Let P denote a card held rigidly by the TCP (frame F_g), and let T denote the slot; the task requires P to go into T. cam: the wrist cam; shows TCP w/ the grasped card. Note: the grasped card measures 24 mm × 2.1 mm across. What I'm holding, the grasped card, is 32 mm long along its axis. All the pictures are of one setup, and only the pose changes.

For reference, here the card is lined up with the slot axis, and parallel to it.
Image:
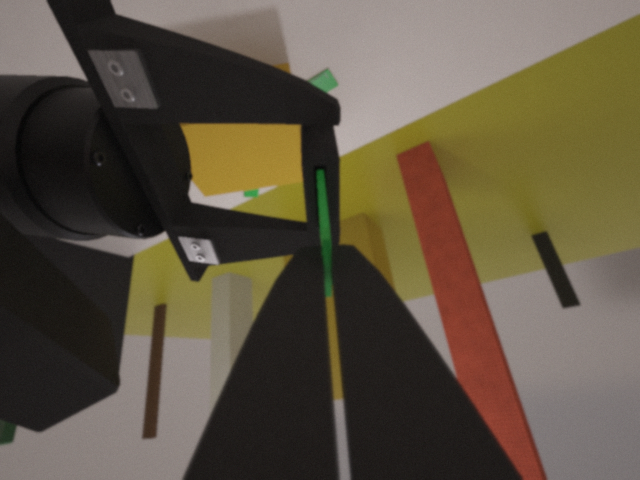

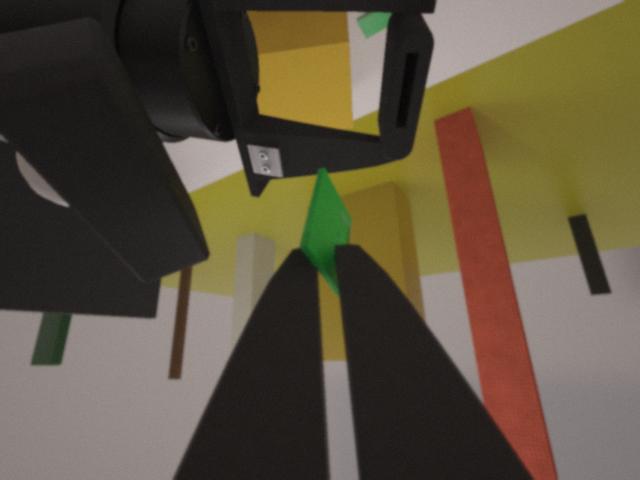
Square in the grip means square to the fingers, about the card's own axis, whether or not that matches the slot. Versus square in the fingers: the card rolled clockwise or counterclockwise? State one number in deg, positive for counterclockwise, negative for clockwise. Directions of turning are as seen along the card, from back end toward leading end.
23.5

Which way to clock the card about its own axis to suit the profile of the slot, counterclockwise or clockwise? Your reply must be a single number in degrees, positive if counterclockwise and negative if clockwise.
-23.2

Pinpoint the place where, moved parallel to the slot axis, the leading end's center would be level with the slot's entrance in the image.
[337, 145]

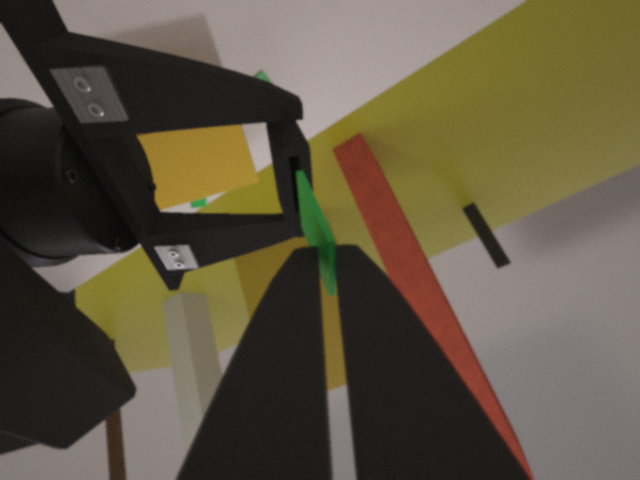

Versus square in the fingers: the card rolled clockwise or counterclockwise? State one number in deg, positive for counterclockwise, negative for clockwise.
-0.5

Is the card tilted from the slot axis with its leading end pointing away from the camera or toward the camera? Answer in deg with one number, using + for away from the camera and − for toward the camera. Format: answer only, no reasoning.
-1.9

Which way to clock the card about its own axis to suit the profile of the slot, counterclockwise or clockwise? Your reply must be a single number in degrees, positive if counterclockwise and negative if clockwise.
0.2

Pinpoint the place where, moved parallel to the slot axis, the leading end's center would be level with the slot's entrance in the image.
[292, 176]

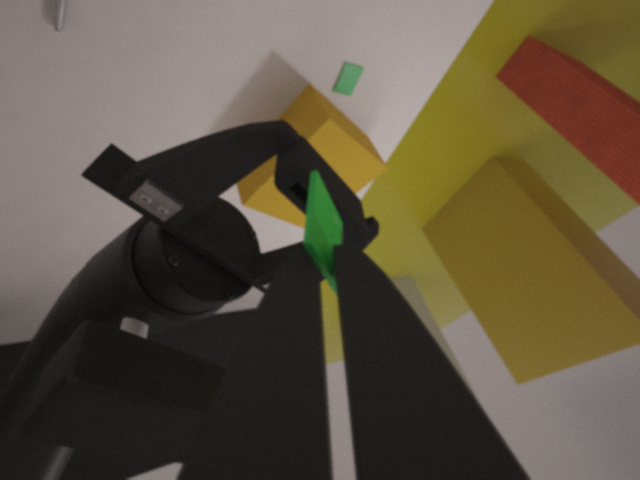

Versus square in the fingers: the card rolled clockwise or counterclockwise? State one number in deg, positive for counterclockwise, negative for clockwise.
20.2

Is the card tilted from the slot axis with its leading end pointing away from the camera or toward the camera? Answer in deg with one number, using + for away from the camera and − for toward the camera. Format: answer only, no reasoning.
-3.2

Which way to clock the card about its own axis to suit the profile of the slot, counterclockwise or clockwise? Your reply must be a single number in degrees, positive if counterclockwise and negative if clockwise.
16.8

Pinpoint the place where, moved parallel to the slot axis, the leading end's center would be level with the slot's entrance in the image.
[327, 196]

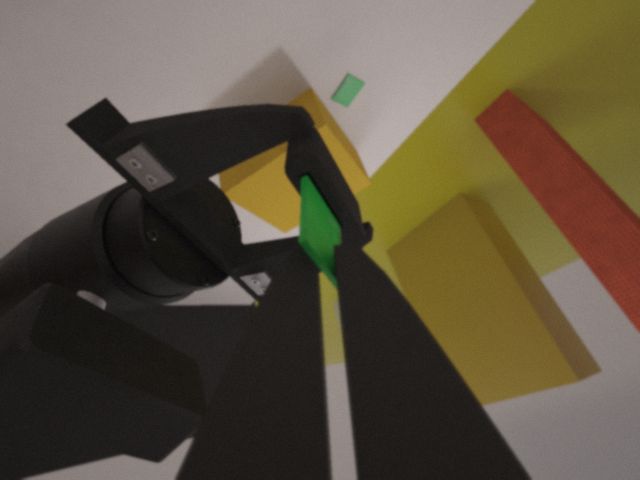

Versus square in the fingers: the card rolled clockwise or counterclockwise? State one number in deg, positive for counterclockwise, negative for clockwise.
26.0

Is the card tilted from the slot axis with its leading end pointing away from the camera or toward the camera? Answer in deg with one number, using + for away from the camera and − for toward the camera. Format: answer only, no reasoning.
-0.2

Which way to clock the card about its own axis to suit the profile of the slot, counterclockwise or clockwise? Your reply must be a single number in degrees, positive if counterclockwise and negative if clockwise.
0.0

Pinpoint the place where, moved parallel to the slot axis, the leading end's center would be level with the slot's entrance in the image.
[321, 202]
